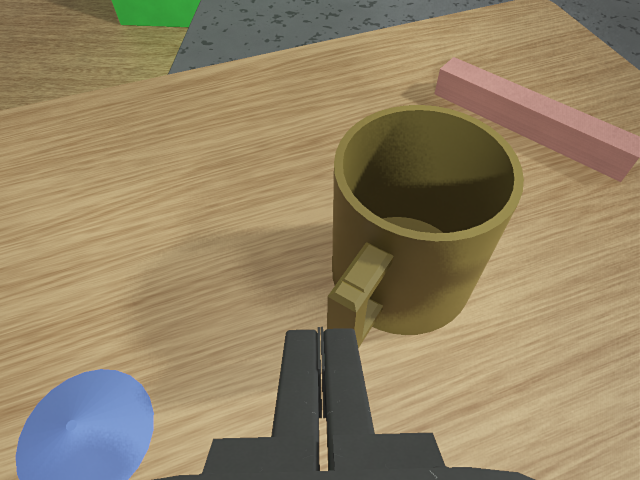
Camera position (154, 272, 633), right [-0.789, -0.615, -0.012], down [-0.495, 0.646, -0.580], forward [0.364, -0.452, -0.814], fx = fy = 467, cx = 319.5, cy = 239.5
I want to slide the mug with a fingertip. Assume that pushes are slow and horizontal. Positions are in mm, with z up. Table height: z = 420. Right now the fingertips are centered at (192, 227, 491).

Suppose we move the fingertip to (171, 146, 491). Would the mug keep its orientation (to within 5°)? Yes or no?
No
